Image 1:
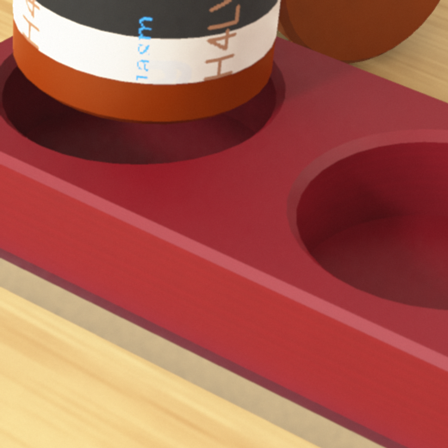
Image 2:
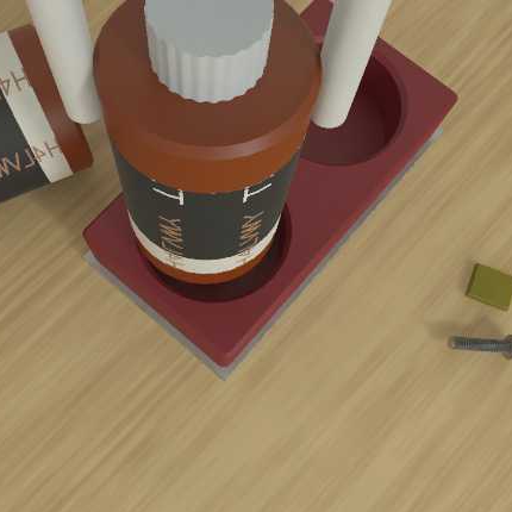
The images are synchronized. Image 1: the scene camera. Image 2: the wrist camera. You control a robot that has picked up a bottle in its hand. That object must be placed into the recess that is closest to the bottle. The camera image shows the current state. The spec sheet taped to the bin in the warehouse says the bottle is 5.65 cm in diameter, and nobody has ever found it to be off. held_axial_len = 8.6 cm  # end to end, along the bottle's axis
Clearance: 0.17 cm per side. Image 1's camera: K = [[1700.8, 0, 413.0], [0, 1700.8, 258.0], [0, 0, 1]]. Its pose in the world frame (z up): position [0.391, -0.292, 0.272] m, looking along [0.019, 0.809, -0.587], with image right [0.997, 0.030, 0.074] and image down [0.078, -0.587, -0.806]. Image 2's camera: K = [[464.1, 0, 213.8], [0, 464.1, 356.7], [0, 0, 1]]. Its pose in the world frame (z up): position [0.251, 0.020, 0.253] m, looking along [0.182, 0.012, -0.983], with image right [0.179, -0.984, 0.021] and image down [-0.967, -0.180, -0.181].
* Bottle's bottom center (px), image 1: [143, 60]
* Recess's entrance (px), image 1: [140, 85]
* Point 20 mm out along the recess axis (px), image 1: [138, 4]
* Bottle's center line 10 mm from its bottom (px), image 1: [146, 20]
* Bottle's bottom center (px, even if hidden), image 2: [204, 219]
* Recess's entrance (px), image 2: [213, 226]
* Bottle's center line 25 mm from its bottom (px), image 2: [205, 180]
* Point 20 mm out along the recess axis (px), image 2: [214, 201]
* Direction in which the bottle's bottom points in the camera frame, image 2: [-0.03, 0.26, 0.97]
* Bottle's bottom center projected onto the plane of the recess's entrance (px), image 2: [204, 224]
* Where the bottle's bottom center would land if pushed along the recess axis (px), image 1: [144, 76]
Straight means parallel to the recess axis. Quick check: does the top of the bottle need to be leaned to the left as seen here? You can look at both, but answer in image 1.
Yes.
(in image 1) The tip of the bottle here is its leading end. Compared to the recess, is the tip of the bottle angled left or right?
Left.
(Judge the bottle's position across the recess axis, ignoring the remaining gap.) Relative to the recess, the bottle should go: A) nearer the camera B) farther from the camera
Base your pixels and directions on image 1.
A
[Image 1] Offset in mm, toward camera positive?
-4 mm
